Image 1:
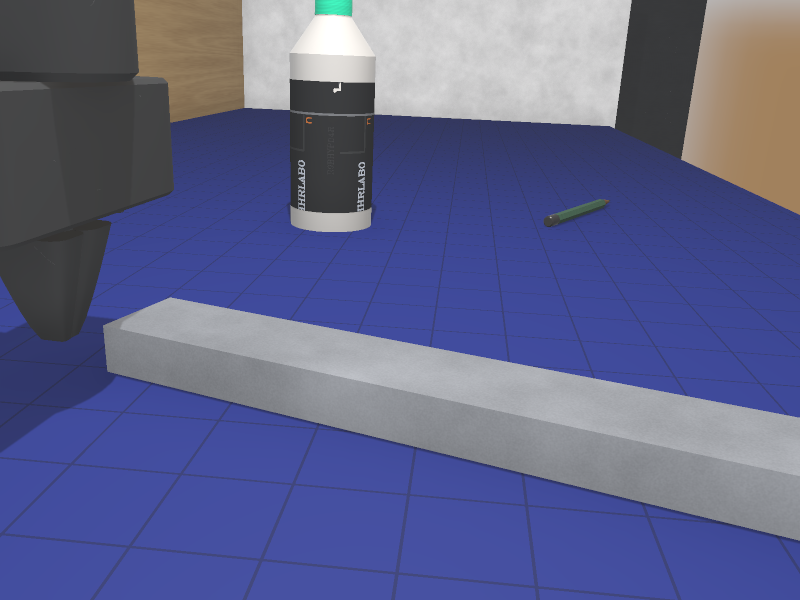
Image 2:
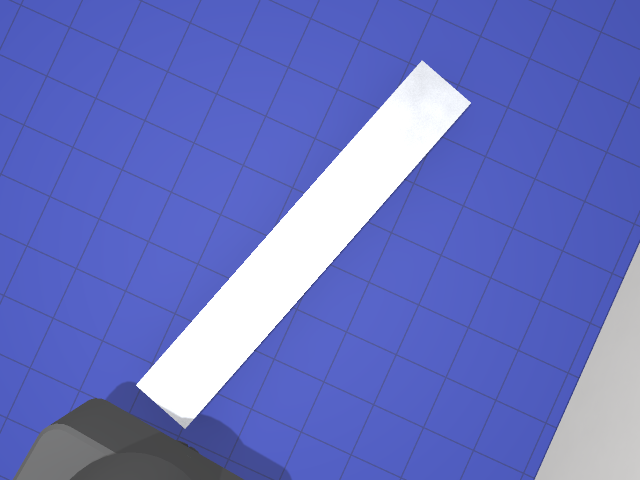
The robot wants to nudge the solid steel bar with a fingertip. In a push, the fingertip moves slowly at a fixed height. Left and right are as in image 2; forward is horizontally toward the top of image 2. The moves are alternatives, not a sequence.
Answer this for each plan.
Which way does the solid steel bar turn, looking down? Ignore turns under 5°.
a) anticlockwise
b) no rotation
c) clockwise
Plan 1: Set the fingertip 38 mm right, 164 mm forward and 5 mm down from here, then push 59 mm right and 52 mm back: a
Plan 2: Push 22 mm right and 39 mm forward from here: b
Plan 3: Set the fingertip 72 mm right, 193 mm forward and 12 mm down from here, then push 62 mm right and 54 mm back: c
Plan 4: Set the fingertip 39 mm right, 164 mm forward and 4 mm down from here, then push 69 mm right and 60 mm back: a
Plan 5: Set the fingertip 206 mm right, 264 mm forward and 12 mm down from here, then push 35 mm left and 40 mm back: b
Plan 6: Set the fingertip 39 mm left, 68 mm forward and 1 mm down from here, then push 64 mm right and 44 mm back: a
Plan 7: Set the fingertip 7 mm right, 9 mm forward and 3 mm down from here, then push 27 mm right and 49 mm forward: b
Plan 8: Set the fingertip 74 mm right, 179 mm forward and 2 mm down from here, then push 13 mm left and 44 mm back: b
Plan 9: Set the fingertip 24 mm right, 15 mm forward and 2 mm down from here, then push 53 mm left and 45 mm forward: c
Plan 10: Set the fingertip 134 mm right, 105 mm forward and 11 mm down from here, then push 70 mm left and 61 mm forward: a
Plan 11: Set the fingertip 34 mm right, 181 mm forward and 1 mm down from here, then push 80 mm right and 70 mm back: c
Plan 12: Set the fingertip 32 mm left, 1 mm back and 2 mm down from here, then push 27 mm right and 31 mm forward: b
